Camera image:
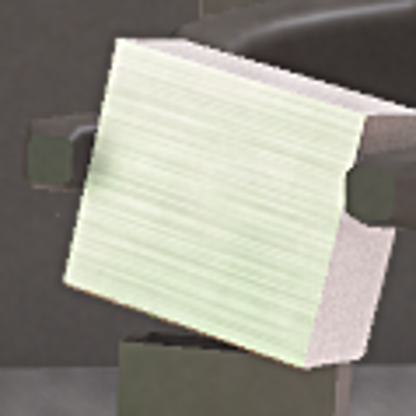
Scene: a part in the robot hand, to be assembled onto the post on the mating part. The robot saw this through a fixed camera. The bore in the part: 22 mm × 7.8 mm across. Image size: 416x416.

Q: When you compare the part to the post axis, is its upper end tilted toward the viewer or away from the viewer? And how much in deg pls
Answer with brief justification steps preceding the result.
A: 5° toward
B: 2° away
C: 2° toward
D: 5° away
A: If it were straight, the part would be seen about 80° from end-on
It's seen about 78° from end-on
Its upper end leans 80 - 78 = 2° toward the viewer, so its leading end points away from the viewer
Answer: C

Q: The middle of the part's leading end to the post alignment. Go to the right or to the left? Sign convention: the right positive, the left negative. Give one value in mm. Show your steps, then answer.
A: Leading end at (212, 322), post at (236, 345)
Gap along the axis ≈ 2.7 mm
Pushed straight on, it lands at (210, 351)
Its miss has a component of 25.0 px to the left
Scale that way ≈ 10.96 px/mm
Offset = 25.0 / 10.96 = 2.3 mm
Answer: +2.3

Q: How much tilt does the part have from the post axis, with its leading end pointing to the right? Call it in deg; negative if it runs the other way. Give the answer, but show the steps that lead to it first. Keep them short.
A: Leading end at (212, 322)
20 mm back along its center line: (263, 107)
If it were straight, that would be at (222, 100)
The difference has a component of 41.5 px to the right
At about 11.28 px/mm, that's 41.5 / 11.28 = 3.7 mm
Its upper end leans asin(3.7 / 20) = 11° that way, so its leading end points to the left
Answer: -11

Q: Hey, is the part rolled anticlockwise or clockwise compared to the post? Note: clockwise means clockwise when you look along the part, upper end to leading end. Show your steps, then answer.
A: Across its leading end, its midline runs from (96, 280) to (332, 365)
Matched to the post, that would run from (80, 284) to (346, 360)
So it's rolled about 16° clockwise
Answer: clockwise

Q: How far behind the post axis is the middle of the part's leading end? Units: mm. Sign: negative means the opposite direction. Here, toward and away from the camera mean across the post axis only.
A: -3.6

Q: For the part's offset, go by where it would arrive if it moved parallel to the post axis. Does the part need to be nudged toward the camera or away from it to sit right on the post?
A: Away from it
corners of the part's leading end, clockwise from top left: (63, 284), (129, 277), (362, 360), (302, 371)
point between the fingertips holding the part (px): (204, 176)
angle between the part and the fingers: 87°
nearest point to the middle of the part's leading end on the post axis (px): (237, 316)
